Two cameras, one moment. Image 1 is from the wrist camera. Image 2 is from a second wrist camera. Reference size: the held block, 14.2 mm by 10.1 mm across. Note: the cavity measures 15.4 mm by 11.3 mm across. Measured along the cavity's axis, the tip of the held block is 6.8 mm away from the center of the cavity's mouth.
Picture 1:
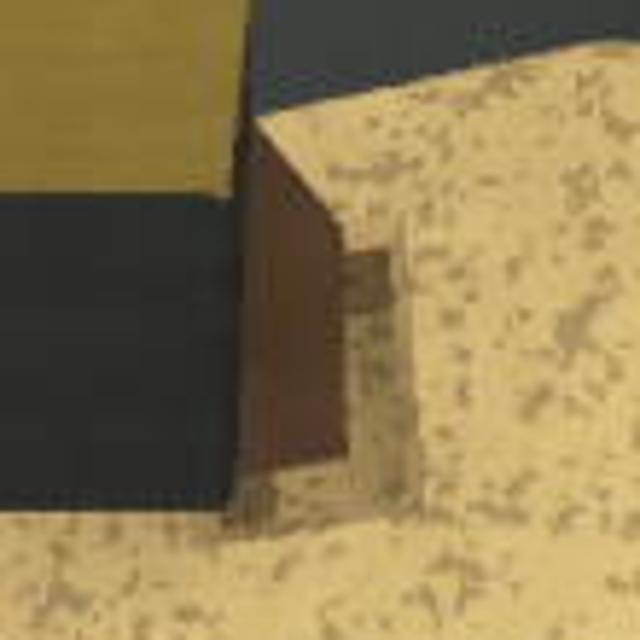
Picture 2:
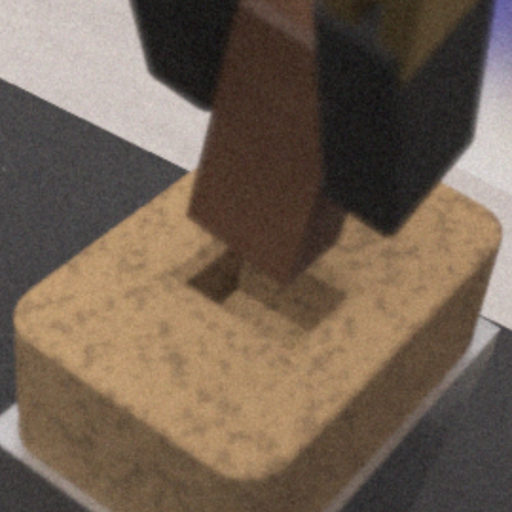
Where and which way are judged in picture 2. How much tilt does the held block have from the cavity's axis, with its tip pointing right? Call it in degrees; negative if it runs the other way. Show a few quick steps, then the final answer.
Tip at (260, 235)
20 mm back along its center line: (300, 103)
If it were straight, that would be at (278, 96)
The difference has a component of 22.9 px right
At about 9.7 px/mm, that's 22.9 / 9.7 = 2.4 mm
Its back end leans asin(2.4 / 20) = 7° that way, so its tip points left
Answer: -7
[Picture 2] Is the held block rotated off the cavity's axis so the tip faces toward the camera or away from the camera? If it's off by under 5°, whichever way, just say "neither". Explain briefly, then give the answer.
If it were straight, the held block would be seen about 47° from end-on
It's seen about 45° from end-on
Its back end leans 47 - 45 = 2° toward the camera, so its tip points away from the camera
Answer: neither
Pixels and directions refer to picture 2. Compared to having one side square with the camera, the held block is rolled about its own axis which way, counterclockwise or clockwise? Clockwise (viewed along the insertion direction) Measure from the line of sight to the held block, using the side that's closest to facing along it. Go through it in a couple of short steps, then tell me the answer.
Across its tip, its midline runs from (218, 205) to (303, 266)
Square to the camera, that would run from (208, 219) to (312, 251)
So it's rolled about 26° clockwise
Answer: clockwise
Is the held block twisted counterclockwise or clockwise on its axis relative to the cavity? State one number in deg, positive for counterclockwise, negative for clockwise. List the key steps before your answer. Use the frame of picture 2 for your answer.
Across its tip, its midline runs from (218, 205) to (303, 266)
Matched to the cavity, that would run from (218, 205) to (303, 266)
So it's rolled about 0°
Answer: 0
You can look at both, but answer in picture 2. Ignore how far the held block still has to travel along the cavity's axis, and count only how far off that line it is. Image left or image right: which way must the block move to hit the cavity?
Image right
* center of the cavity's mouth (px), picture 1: (296, 379)
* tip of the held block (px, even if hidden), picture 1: (265, 364)
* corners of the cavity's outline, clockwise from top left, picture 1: (198, 273), (380, 236), (399, 490), (211, 523)
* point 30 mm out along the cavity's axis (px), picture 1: (78, 183)
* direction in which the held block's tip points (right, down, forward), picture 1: [0.42, 0.40, 0.81]
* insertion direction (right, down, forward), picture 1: [0.38, 0.31, 0.87]
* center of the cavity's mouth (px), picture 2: (268, 281)
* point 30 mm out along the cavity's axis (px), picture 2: (297, 74)
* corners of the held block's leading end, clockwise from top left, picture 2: (195, 222), (240, 189), (324, 248), (281, 284)
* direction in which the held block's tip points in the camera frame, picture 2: [-0.26, 0.70, 0.66]
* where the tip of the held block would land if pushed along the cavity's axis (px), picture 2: (254, 277)
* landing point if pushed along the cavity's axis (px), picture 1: (308, 402)
